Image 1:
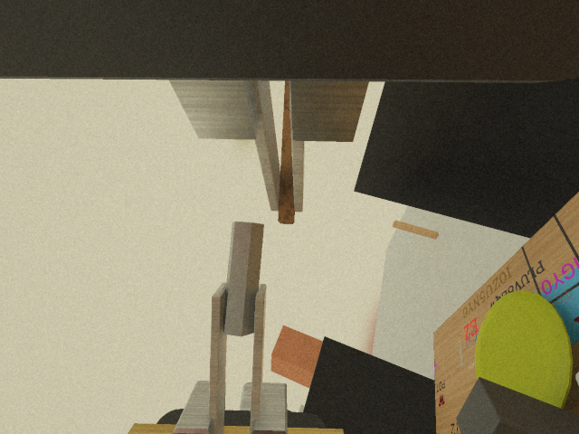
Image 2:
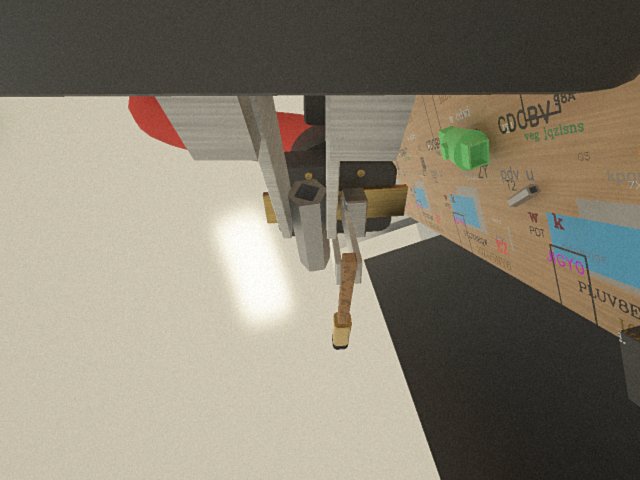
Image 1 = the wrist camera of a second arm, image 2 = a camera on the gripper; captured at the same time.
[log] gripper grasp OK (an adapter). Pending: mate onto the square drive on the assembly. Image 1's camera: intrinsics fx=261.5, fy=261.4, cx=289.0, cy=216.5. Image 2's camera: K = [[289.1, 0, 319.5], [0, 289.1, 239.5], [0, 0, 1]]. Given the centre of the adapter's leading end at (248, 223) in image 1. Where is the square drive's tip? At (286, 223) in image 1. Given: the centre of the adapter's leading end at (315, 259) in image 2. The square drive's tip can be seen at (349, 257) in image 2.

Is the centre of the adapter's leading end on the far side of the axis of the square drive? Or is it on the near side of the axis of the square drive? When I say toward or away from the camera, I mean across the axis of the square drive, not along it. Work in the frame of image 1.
far side

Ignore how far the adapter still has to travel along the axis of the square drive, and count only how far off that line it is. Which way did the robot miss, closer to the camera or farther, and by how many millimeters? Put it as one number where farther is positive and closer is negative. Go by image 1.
+2 mm

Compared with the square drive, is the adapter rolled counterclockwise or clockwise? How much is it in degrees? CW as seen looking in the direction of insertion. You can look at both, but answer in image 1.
24° clockwise

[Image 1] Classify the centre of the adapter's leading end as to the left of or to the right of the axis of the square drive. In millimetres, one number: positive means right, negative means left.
-15

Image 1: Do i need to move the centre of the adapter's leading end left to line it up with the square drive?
no
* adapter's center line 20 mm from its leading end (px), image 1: (243, 272)
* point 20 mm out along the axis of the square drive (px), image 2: (352, 230)
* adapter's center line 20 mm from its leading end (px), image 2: (312, 233)
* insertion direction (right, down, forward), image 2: [0.02, 0.58, 0.81]
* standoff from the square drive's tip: 0 mm
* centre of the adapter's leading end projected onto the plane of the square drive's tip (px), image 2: (315, 260)
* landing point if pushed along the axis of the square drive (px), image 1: (248, 222)
